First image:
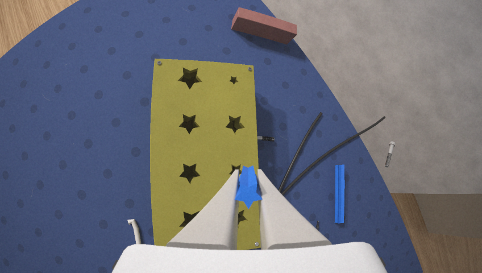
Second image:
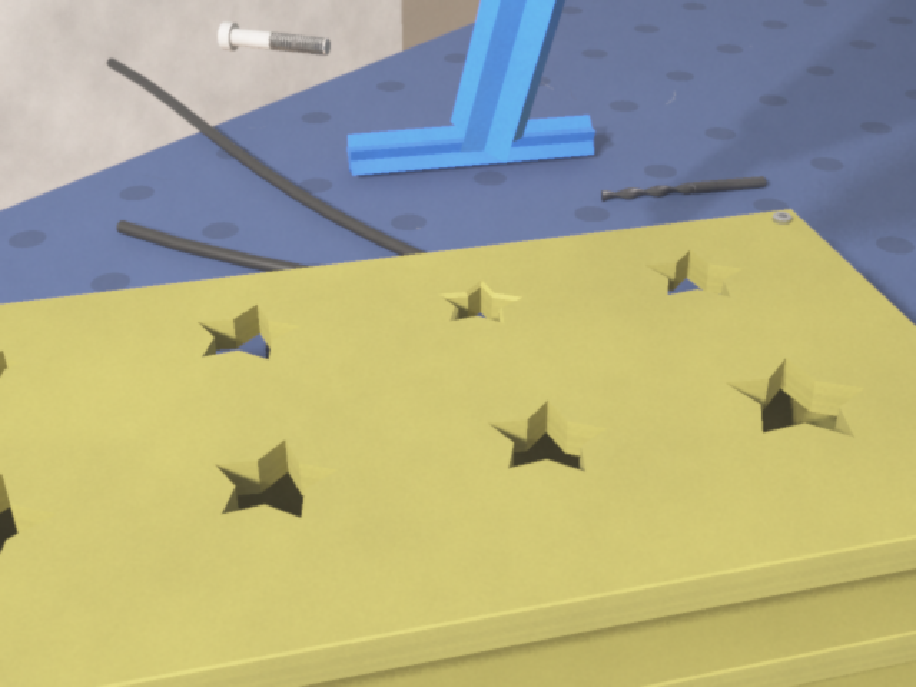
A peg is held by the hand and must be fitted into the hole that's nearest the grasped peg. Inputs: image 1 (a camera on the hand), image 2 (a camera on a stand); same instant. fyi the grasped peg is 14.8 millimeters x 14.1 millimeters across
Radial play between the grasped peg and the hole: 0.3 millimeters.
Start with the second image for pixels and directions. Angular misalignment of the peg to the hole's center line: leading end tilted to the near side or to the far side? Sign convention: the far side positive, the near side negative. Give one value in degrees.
17
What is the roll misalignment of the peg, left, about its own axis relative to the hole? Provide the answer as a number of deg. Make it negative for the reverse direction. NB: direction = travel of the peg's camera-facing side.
0
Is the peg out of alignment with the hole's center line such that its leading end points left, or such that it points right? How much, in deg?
12 degrees left
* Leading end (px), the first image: [248, 172]
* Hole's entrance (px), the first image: [236, 171]
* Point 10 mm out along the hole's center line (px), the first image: [239, 171]
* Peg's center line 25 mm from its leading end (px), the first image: [248, 176]
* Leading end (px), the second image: [485, 137]
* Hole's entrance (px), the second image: [479, 302]
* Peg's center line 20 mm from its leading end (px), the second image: [508, 56]
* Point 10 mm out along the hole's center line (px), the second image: [479, 262]
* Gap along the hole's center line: 39.0 mm
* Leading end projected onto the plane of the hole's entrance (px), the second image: [483, 304]
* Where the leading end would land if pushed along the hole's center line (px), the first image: [235, 172]
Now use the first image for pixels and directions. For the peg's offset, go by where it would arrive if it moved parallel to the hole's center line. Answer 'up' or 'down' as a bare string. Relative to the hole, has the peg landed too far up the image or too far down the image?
down
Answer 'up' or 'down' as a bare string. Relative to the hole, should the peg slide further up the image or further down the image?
up
